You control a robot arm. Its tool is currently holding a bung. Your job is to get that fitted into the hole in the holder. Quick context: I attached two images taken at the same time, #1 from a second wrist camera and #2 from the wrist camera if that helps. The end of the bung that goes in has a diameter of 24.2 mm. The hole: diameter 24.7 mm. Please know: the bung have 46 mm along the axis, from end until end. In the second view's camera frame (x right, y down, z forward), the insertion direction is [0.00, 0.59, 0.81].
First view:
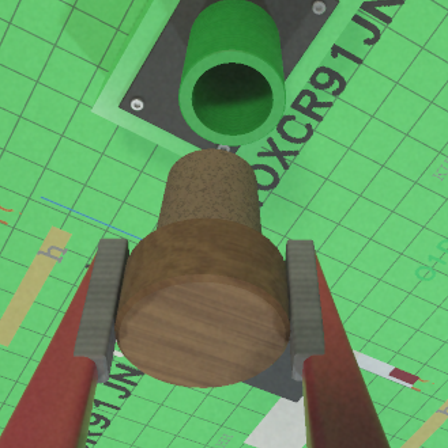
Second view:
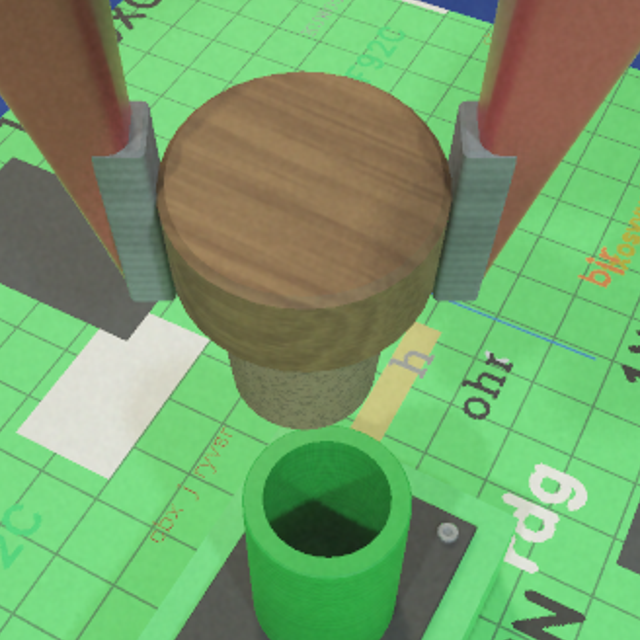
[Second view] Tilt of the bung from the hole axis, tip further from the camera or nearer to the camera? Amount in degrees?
further, 7°

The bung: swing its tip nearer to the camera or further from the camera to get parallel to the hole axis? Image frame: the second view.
nearer
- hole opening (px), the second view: [327, 497]
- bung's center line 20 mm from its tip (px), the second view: [304, 296]
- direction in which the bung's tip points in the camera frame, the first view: [-0.06, -0.58, 0.81]
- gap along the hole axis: 46.0 mm
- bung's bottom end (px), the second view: [304, 363]
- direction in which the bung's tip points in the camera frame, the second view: [0.00, 0.48, 0.88]

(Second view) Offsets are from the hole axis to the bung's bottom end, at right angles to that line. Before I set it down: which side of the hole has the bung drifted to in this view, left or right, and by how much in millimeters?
Left, 4.2 millimeters

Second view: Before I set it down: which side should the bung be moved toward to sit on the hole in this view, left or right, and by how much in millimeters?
Right, 4.2 millimeters

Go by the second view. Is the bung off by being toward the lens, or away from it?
Toward the lens, 0.8 mm.

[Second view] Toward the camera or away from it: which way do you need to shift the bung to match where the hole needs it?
Away
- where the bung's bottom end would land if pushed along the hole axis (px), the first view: [218, 102]
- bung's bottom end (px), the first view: [212, 184]
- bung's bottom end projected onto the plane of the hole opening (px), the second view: [305, 500]
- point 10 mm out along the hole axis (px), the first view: [232, 115]
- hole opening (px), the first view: [232, 100]

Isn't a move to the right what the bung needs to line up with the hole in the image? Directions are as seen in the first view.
Yes

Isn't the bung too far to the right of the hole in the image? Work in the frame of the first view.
No
